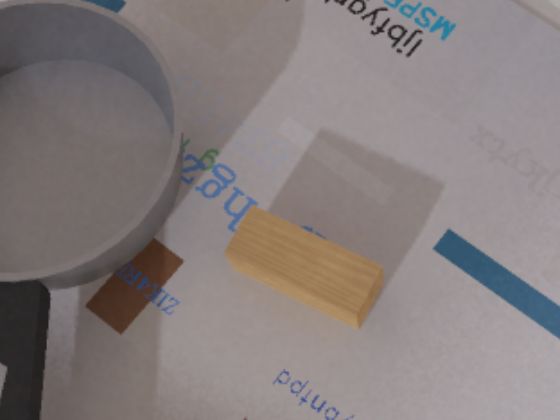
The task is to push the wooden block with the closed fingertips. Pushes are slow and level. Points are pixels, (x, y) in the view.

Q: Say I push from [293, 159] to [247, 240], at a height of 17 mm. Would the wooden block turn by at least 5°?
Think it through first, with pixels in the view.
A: In the view, it goes mostly down.
The center of mass is at [305, 267].
The push's line passes left of the center of mass.
Pushing down, left of the center of mass, turns it counterclockwise.
Answer: Yes
